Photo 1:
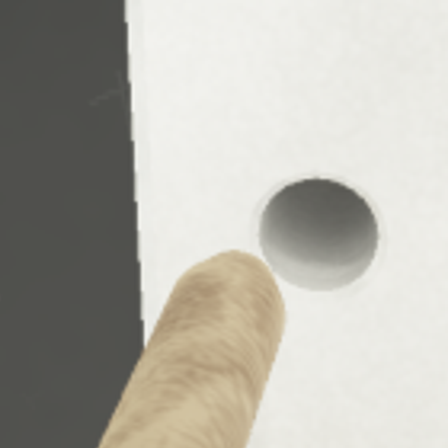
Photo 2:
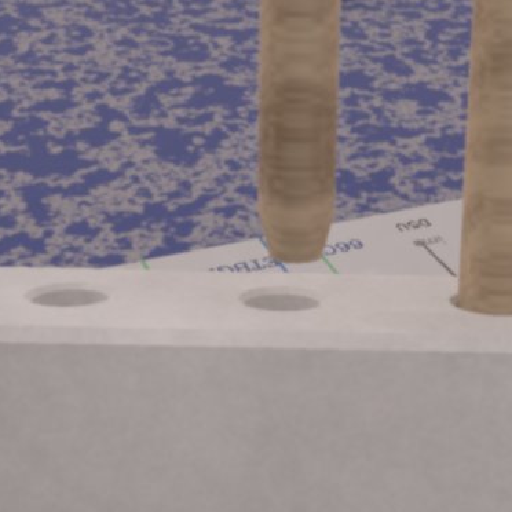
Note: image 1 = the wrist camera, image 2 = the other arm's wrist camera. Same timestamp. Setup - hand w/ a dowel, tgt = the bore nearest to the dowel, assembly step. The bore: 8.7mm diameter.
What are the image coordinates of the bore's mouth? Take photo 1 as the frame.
[317, 238]
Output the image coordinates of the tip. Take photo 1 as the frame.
[236, 288]
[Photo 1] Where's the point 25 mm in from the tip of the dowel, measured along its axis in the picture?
[179, 434]
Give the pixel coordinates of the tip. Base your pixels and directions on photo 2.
[295, 255]
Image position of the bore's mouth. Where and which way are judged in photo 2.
[282, 298]
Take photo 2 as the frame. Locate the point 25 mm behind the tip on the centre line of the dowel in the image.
[299, 19]
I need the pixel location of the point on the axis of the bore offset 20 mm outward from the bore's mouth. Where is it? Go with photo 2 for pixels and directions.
[285, 122]
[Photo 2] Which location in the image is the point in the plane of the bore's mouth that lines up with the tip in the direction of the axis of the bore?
[294, 312]
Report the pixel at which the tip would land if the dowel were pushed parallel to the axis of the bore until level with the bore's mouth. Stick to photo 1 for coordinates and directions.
[245, 257]
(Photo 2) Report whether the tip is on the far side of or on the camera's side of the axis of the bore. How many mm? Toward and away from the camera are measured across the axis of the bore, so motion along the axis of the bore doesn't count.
camera's side, 5.3 mm
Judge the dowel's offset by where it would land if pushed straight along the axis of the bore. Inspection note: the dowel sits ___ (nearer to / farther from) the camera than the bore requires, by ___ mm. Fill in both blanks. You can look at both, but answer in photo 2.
Nearer to, 5.3 mm
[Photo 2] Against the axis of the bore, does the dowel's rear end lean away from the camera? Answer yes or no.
no
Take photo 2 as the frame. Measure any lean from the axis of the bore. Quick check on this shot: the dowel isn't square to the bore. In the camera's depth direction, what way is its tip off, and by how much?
Away from the camera, 2.3°
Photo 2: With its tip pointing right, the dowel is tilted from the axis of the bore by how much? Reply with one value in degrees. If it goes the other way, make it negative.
+0.2
